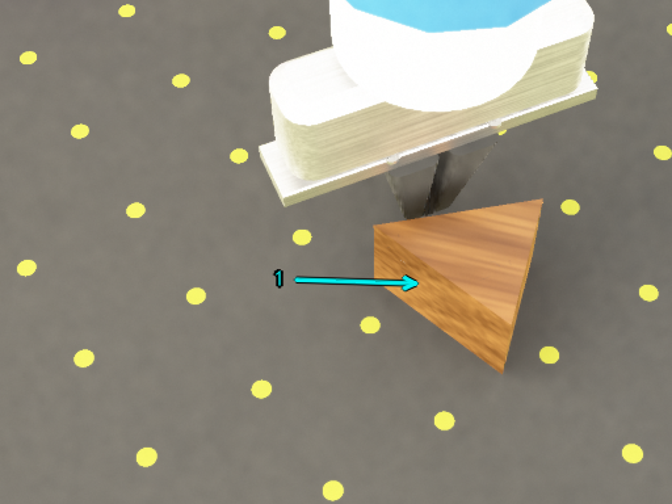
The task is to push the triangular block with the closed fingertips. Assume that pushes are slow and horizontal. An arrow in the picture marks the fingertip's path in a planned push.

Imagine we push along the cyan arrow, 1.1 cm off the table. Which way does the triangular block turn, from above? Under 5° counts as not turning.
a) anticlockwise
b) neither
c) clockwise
c
